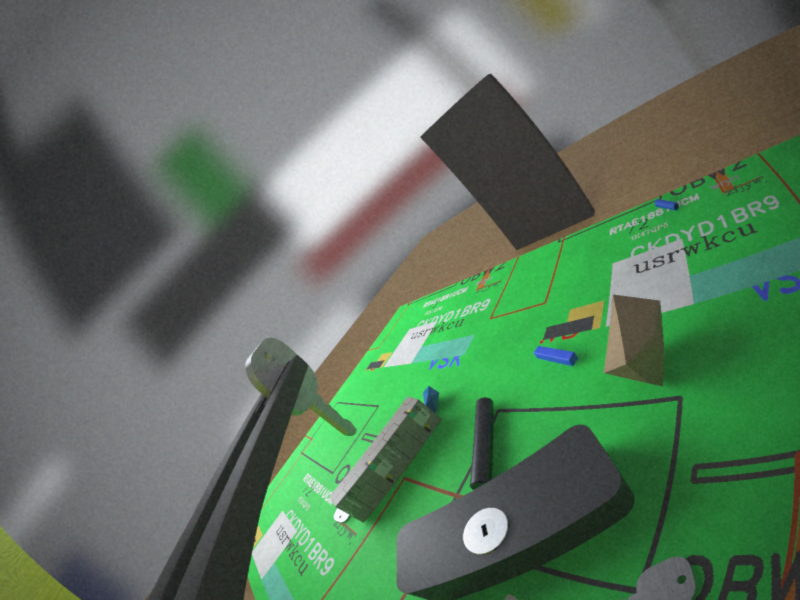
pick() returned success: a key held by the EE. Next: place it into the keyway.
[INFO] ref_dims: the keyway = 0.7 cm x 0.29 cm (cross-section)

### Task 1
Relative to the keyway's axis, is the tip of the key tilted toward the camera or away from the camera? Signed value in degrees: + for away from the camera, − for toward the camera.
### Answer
0

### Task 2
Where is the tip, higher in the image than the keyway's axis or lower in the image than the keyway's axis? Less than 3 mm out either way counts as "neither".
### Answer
higher

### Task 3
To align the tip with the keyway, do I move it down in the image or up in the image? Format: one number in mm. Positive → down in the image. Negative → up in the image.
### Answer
5

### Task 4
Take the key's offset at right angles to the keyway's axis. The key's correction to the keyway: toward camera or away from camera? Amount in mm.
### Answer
Away from camera, 2 mm.

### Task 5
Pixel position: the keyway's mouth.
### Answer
x=484, y=530

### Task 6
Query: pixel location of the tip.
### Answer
x=354, y=432

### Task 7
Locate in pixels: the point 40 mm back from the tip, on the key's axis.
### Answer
x=261, y=354

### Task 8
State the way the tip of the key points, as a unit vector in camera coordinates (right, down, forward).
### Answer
[0.68, 0.69, 0.24]

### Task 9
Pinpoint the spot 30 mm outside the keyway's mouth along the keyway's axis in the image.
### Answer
x=446, y=509

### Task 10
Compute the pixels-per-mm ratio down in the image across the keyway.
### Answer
2.1

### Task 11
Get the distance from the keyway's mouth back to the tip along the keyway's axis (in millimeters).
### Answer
87 mm

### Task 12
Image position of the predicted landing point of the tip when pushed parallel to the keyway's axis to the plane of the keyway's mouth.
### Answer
x=493, y=523

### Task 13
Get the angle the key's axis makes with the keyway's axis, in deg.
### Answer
0°
